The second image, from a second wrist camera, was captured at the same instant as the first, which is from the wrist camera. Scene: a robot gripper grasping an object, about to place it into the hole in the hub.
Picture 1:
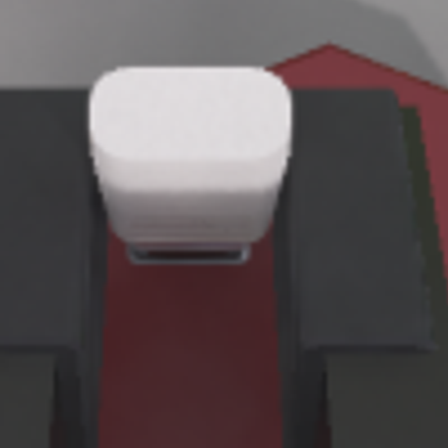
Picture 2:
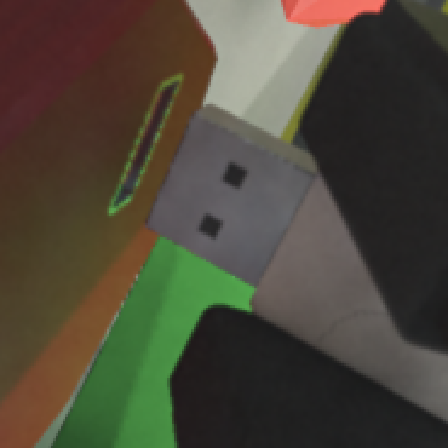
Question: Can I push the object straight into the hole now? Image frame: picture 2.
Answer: Yes. It's lined up and straight, so guide it straight in.
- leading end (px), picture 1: [190, 231]
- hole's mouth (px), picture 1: [187, 237]
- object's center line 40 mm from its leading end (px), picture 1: [190, 133]
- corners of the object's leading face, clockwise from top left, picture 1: [137, 211], [243, 211], [243, 251], [136, 251]
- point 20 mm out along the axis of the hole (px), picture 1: [187, 197]
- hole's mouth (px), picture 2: [144, 145]
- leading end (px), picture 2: [175, 165]
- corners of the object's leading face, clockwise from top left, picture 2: [192, 111], [209, 101], [159, 212], [142, 227]
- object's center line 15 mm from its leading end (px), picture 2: [322, 243]
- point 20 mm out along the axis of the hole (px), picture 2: [340, 250]
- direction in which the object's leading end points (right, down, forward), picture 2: [-0.84, -0.50, 0.21]
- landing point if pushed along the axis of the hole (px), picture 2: [143, 147]
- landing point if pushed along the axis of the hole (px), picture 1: [190, 237]

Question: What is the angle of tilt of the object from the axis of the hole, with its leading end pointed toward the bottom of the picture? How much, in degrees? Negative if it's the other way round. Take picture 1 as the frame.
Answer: +0.2
